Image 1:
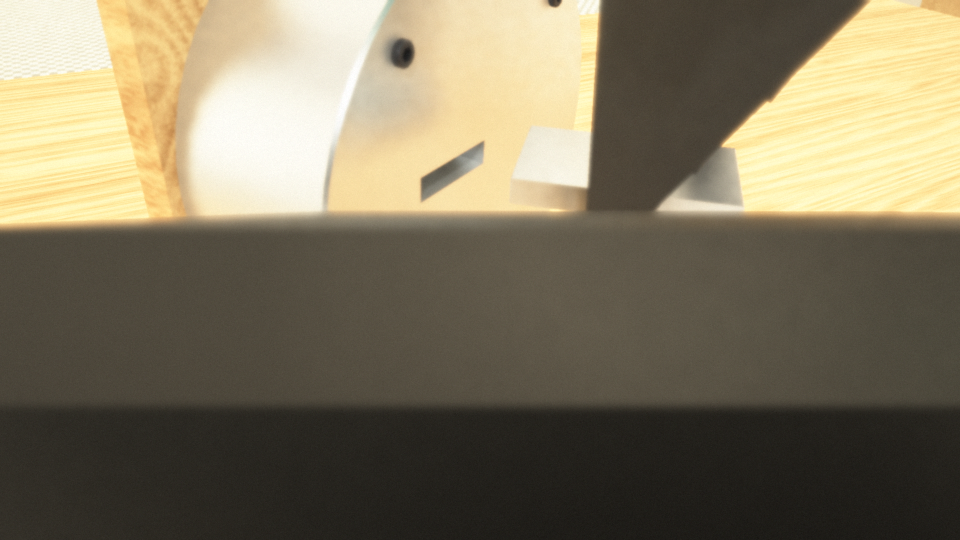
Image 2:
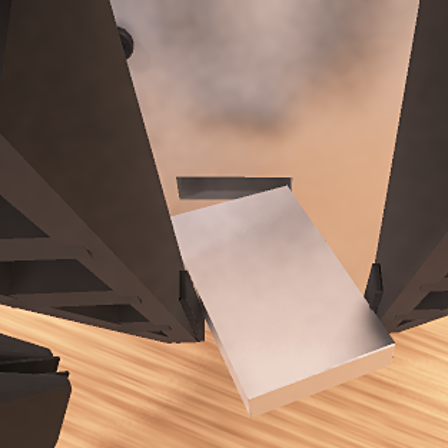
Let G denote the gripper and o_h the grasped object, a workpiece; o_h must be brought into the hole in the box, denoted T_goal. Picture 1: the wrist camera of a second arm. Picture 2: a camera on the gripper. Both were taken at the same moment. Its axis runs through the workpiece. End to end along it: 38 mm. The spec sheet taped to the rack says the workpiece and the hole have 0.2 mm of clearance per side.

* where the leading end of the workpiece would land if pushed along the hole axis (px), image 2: (229, 159)
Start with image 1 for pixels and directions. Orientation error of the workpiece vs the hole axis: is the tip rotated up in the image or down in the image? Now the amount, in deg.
down, 10.7 degrees
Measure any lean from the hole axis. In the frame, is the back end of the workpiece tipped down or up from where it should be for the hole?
up
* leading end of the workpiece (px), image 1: (520, 162)
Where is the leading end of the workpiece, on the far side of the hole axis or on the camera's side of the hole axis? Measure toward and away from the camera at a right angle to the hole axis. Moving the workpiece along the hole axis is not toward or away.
camera's side
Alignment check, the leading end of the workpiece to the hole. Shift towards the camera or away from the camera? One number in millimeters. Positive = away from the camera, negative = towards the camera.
3.7
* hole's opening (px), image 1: (454, 170)
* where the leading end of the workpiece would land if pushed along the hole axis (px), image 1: (452, 141)
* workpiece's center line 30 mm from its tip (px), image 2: (299, 337)
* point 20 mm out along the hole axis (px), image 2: (234, 260)
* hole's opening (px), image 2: (235, 188)
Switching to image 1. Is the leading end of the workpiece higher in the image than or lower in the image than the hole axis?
higher
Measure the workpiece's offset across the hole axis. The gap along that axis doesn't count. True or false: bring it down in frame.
True
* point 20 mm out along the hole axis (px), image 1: (542, 199)
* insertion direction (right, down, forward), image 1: [-0.84, -0.33, 0.43]
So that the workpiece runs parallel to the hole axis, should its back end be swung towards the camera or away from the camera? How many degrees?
towards, 17.7 degrees
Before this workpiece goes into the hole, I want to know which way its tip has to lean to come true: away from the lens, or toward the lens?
Away from the lens
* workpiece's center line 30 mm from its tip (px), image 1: (688, 182)
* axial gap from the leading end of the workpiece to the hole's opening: 15.1 mm
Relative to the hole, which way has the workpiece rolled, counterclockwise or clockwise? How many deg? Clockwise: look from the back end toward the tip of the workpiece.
counterclockwise, 2.4 degrees
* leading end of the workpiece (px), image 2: (228, 212)
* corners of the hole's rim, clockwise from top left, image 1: (420, 177), (484, 139), (483, 163), (420, 203)
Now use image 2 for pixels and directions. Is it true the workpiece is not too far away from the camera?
Yes
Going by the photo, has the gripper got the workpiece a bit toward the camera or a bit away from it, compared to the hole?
A bit toward the camera, 6.4 mm.
